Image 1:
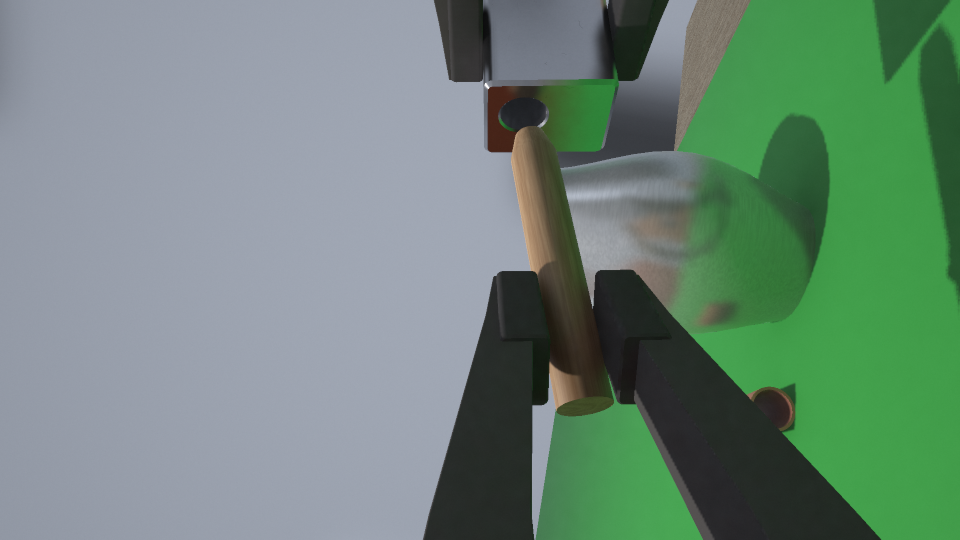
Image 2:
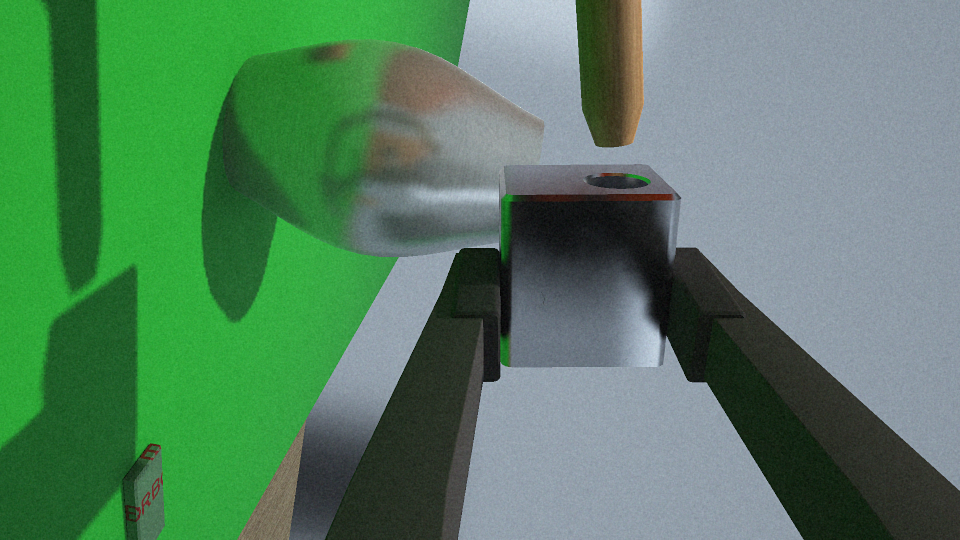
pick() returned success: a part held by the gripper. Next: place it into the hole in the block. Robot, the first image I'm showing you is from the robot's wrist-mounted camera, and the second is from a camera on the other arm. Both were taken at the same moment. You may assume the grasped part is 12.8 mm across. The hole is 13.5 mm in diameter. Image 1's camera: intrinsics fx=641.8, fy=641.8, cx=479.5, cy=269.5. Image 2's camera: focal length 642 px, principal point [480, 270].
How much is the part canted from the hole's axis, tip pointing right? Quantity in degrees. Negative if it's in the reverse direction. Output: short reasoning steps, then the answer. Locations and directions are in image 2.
Tip at [614, 142]
20 mm back along its center line: [610, 45]
If it were straight, that would be at [620, 44]
The difference has a component of 10.4 px left
At about 5.01 px/mm, that's 10.4 / 5.01 = 2.1 mm
Its rear end leans asin(2.1 / 20) = 6° that way, so its tip points right
Answer: 6
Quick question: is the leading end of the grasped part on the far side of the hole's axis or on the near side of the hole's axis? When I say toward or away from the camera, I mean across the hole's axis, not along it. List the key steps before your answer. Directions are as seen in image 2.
Image 2: tip at [614, 142], hole at [616, 180]
Image 1: tip at [529, 136], hole at [523, 115]
Let g be the gap along the axis, d the offset away from image 2's camera, and s the offset to the right in image 2
s ≈ -1.1 mm
In image 2 it looks 8.0 mm out along the axis: 0.97 g + 0.24 d = 8.0
In image 1 it looks 5.7 mm out along the axis: 0.73 g + 0.65 d - 0.19 s = 5.7
Solving: g = 8.5 mm, d = -1.1 mm
Answer: near side
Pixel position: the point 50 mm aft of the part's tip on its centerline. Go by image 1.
[561, 291]
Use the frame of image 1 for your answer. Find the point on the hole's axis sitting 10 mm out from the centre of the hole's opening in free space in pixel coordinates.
[525, 142]
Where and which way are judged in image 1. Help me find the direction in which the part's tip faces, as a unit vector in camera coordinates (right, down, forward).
[-0.12, -0.86, 0.50]
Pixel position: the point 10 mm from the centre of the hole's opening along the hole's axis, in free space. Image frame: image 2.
[619, 135]
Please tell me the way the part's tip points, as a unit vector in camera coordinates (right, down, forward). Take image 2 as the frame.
[0.12, 0.92, 0.38]
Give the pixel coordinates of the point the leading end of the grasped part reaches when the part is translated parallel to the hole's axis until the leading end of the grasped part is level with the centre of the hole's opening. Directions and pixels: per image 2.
[611, 181]
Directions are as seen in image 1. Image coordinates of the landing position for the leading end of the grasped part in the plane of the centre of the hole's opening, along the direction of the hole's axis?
[528, 113]
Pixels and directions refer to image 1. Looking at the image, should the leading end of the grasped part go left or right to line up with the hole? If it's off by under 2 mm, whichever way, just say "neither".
neither
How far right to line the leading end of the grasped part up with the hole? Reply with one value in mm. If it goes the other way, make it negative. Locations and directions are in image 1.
-1.4
